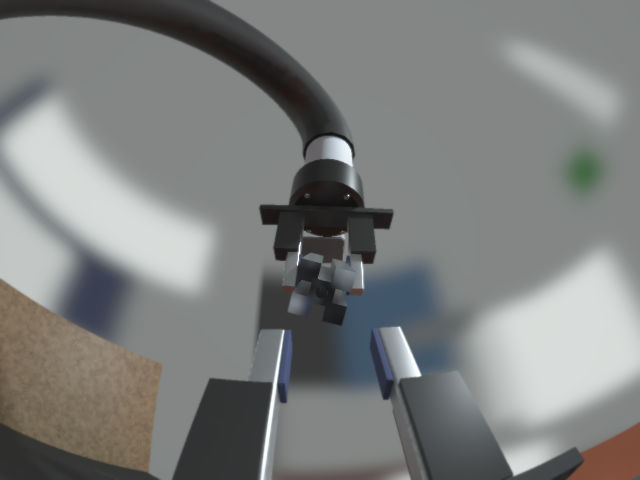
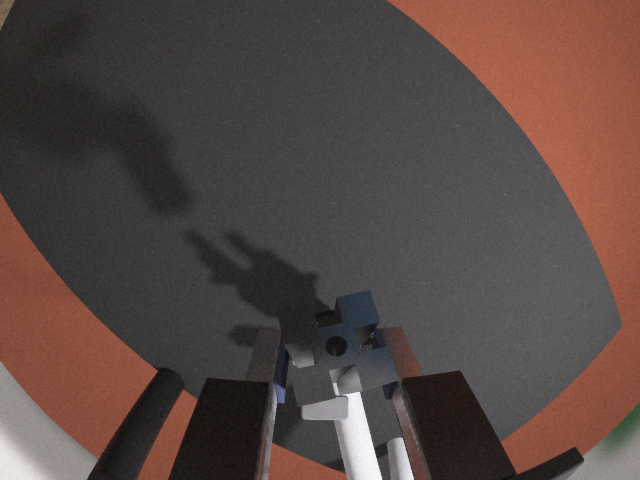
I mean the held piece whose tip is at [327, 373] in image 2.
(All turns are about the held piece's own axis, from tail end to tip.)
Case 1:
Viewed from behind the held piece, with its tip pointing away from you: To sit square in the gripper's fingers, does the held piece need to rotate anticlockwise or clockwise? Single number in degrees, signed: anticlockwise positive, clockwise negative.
-13
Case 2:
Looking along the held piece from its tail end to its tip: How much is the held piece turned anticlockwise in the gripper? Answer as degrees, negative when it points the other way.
+13
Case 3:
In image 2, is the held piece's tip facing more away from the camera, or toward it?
Away
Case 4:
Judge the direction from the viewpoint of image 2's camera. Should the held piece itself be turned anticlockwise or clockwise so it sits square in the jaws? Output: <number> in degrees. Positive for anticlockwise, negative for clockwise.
-13
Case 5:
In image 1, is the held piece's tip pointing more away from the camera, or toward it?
Toward
